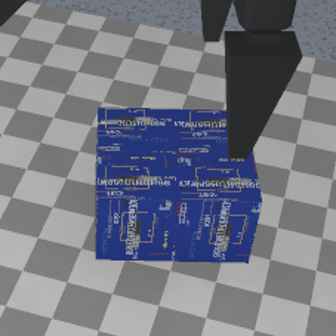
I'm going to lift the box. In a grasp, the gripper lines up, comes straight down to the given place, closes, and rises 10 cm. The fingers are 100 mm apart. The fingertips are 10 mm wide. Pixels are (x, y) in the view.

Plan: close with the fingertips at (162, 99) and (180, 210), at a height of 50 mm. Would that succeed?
Yes
